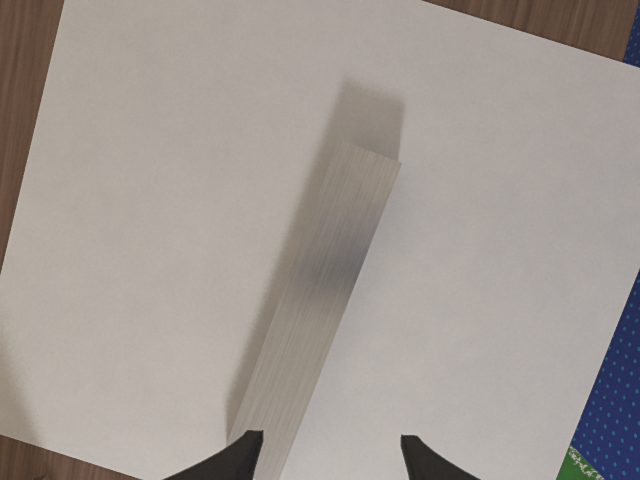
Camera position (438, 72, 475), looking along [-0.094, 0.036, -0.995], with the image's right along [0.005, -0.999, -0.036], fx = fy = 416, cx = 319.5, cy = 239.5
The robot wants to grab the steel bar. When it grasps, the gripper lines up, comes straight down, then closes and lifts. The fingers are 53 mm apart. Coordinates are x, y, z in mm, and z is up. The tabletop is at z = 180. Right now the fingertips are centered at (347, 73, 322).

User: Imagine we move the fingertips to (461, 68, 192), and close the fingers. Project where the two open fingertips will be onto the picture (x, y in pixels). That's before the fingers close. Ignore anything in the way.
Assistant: (302, 166) and (381, 166)

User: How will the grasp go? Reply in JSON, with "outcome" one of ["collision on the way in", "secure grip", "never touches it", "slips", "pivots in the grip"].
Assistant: {"outcome": "collision on the way in"}

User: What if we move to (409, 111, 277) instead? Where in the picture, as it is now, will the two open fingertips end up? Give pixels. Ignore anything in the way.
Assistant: (199, 258) and (308, 260)

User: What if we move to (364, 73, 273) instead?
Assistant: (279, 347) and (385, 349)

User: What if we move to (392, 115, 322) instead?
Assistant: (153, 320) and (291, 323)
